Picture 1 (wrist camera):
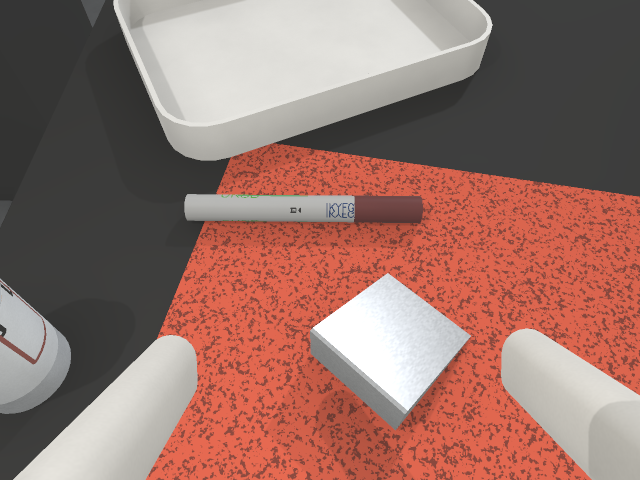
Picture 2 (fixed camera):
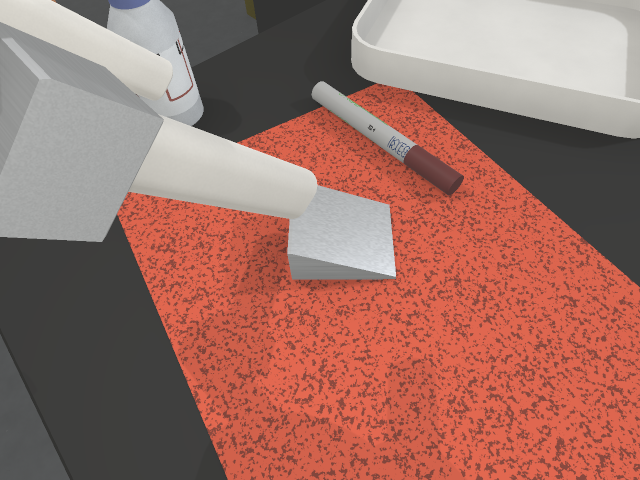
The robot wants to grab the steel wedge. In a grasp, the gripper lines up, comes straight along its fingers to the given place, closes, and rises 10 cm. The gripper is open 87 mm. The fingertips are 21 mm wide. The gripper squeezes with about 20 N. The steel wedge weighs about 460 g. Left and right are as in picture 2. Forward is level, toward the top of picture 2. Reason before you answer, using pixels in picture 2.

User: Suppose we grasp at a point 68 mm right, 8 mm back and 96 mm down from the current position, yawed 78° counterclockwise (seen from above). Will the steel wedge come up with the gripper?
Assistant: Open fingertips: [305, 292] and [423, 227]
Their height above the table: 7 mm
Way in: clear.
The fingers overlap it by 9 mm from their tips.
They meet a corner or a slope.
That's too steep for friction to hold.
Answer: No.
